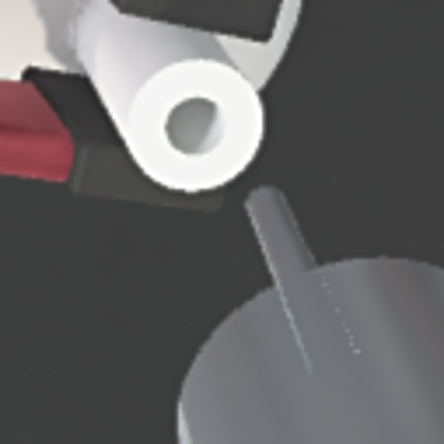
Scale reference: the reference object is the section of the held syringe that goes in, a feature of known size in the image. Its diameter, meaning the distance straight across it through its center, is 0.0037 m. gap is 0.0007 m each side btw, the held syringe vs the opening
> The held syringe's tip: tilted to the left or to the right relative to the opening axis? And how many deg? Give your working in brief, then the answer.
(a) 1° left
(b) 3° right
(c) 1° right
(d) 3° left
Tip at [265, 202]
20 mm back along its center line: [335, 366]
If it were straight, that would be at [349, 330]
The difference has a component of 16.8 px to the left
At about 14.07 px/mm, that's 16.8 / 14.07 = 1.2 mm
Its rear end leans asin(1.2 / 20) = 3° that way, so its tip points to the right
=> b
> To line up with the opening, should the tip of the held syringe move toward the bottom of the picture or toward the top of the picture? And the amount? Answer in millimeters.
Up, 0.8 mm
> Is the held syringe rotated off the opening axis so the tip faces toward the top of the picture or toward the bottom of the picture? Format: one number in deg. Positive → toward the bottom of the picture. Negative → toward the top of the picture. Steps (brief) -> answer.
Tip at [265, 202]
20 mm back along its center line: [335, 366]
If it were straight, that would be at [349, 330]
The difference has a component of 34.0 px toward the bottom of the picture
At about 12.19 px/mm, that's 34.0 / 12.19 = 2.8 mm
Its rear end leans asin(2.8 / 20) = 8° that way, so its tip points toward the top of the picture
=> -8
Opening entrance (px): [196, 126]
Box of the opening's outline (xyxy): [165, 96, 226, 155]
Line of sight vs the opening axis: 27°
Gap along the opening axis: 13.5 mm
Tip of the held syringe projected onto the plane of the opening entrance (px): [219, 131]
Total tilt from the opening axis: 9°
